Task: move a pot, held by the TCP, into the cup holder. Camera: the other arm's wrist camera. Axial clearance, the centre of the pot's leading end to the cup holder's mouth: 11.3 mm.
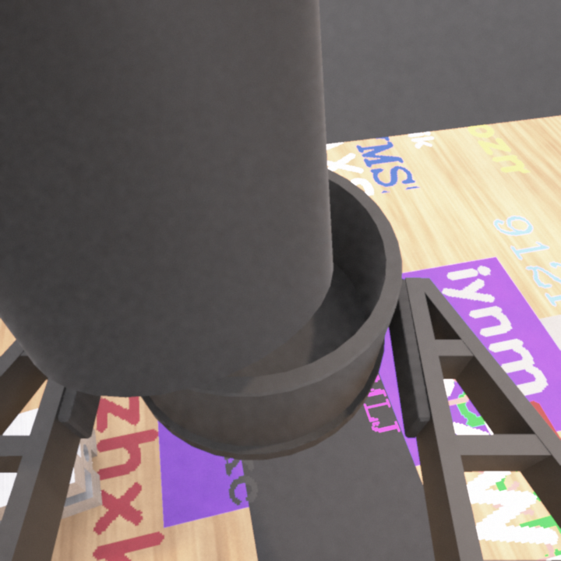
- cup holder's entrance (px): (250, 250)
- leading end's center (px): (183, 277)
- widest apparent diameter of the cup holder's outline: 275 px
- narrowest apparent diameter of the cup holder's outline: 214 px
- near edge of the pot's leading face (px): (183, 389)
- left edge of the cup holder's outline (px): (111, 274)
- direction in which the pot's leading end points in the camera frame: [0.14, 0.80, 0.58]
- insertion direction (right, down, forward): [-0.01, 0.59, 0.81]
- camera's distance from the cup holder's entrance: 8.7 cm
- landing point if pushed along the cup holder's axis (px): (194, 316)

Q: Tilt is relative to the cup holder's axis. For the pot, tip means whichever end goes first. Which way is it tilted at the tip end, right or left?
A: right

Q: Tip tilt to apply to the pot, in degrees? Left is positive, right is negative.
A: +4°

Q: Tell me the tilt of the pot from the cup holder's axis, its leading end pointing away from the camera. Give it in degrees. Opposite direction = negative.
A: -20

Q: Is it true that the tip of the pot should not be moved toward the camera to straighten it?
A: Yes

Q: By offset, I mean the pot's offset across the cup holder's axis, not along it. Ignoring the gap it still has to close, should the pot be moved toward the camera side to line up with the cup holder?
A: No

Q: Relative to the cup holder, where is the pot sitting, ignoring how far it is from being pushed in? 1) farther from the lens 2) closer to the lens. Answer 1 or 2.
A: 2
